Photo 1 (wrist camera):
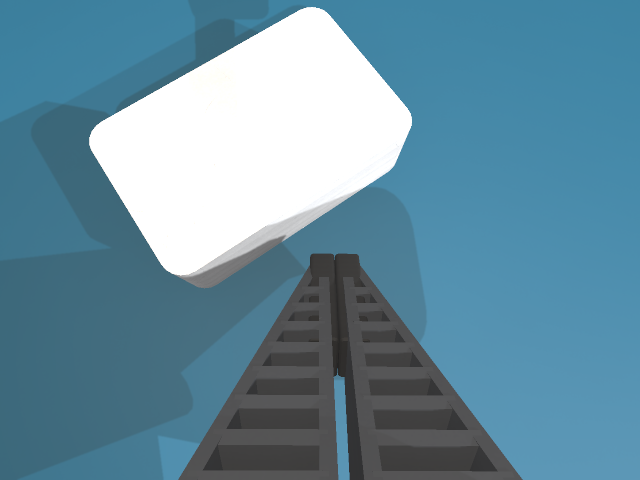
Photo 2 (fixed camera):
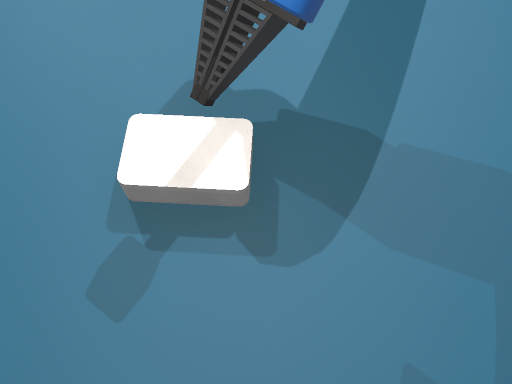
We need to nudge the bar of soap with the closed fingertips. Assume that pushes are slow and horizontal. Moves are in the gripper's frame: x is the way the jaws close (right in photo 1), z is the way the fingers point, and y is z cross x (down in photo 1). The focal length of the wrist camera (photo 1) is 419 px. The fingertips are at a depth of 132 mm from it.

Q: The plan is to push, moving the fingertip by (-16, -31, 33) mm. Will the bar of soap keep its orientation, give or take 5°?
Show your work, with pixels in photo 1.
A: The push goes from (333, 270) to (286, 140).
In photo 1, it goes mostly up.
The center of mass is at (257, 148). Projected to the push's height, it's at (256, 144).
The push's line passes right of the center of mass.
Pushing up, right of the center of mass, turns it counterclockwise.
Answer: No.
